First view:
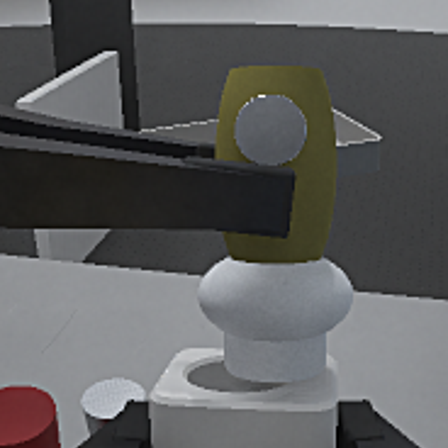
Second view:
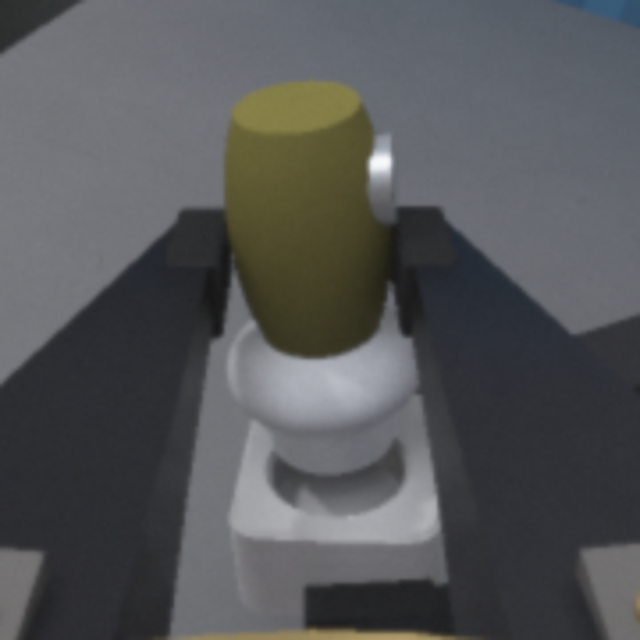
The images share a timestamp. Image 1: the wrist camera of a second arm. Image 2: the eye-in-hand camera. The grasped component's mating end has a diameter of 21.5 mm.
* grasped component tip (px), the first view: (274, 367)
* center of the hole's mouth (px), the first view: (239, 372)
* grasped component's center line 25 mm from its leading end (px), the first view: (275, 250)
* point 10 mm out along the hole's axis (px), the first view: (239, 326)
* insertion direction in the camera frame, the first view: [0.00, 0.98, 0.18]
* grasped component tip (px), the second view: (333, 434)
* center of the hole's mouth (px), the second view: (338, 467)
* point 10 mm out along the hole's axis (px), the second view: (335, 422)
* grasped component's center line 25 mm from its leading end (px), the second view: (320, 316)
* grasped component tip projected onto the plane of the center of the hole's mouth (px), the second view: (334, 438)
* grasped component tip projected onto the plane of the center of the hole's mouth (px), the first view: (274, 371)
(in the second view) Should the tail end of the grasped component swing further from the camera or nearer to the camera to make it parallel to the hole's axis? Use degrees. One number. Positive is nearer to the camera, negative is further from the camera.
0
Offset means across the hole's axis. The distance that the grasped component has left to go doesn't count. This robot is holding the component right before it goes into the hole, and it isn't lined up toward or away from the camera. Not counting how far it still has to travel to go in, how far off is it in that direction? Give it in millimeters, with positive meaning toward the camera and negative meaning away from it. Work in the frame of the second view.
-7.5 mm
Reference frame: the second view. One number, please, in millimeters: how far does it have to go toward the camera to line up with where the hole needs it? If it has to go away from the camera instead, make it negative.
+7.5 mm
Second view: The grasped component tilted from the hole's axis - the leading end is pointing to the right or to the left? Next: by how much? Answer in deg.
3° right
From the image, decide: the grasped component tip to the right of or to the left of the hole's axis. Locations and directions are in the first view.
right
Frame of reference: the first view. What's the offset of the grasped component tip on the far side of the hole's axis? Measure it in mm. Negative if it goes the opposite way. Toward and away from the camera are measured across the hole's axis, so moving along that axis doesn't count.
0.5
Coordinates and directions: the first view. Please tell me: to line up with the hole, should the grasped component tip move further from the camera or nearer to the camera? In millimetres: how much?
0.5 mm nearer
